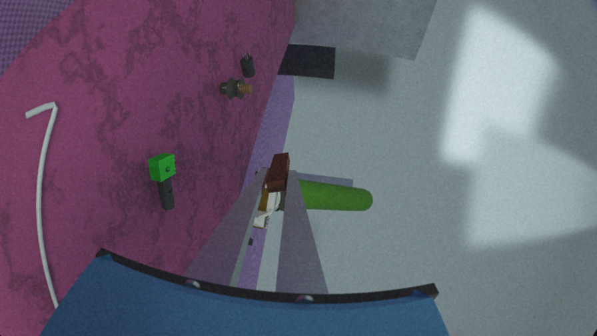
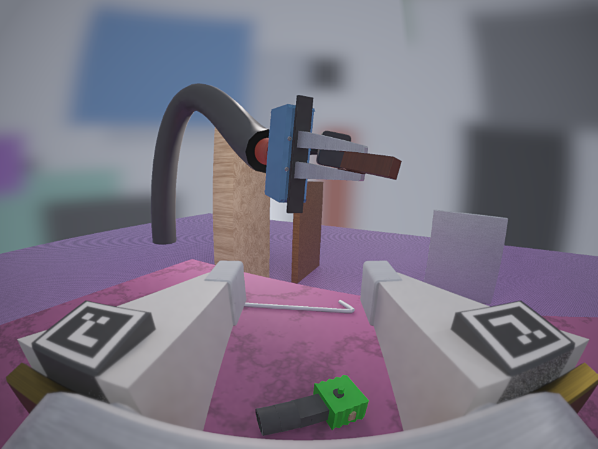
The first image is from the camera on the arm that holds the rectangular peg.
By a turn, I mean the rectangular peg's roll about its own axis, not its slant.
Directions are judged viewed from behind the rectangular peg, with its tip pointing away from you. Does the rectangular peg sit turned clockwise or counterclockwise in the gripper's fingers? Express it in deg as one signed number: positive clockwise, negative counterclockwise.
-13

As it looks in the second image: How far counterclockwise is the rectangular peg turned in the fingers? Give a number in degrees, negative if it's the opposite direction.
-13

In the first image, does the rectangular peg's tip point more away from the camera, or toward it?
Away
